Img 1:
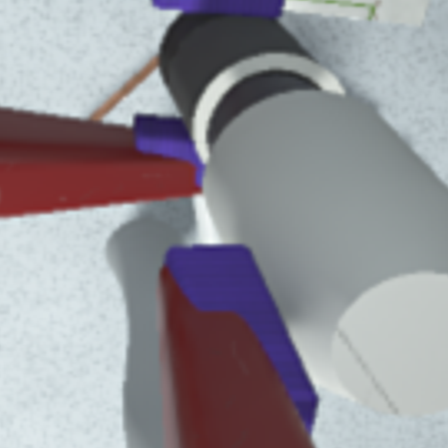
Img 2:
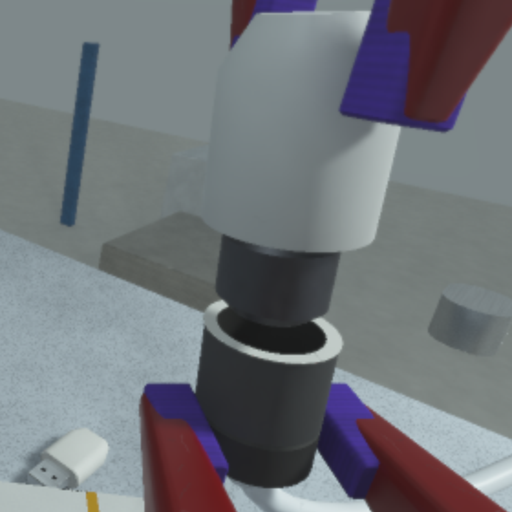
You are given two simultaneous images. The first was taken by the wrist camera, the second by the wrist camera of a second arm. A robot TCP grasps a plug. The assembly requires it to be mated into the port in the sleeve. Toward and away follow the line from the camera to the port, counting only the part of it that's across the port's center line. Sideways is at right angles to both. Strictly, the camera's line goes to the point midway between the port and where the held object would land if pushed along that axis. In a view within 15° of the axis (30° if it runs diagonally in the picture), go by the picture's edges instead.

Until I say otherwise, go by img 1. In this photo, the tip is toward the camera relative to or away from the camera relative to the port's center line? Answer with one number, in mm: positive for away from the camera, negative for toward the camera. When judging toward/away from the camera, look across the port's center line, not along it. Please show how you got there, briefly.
Img 1: tip at (263, 124), port at (271, 125)
Img 2: tip at (267, 308), port at (269, 327)
Let g be the gap along the axis, d the offset away from img 1's camera, and s the offset to the right in img 1
s ≈ -0.7 mm
In img 1 it looks -0.5 mm out along the axis: 0.52 g + 0.86 d = -0.5
In img 2 it looks 2.7 mm out along the axis: 0.88 g + 0.44 d + 0.18 s = 2.7
Solving: g = 5.0 mm, d = -3.6 mm
Answer: -3.6

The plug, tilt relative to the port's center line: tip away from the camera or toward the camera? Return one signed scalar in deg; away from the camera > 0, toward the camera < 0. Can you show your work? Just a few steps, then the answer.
Tip at (263, 124)
30 mm back along its center line: (361, 264)
If it were straight, that would be at (361, 264)
The difference has a component of 0.0 px away from the camera
At about 9.18 px/mm, that's 0.0 / 9.18 = 0.0 mm
Its tail end leans asin(0.0 / 30) = 0° that way
Answer: 0
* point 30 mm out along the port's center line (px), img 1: (365, 258)
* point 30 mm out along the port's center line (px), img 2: (302, 140)
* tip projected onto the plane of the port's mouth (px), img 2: (262, 337)
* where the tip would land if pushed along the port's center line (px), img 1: (251, 106)

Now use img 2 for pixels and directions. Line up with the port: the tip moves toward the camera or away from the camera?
away

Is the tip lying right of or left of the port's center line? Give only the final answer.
left

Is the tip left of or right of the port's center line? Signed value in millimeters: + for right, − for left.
-0.7
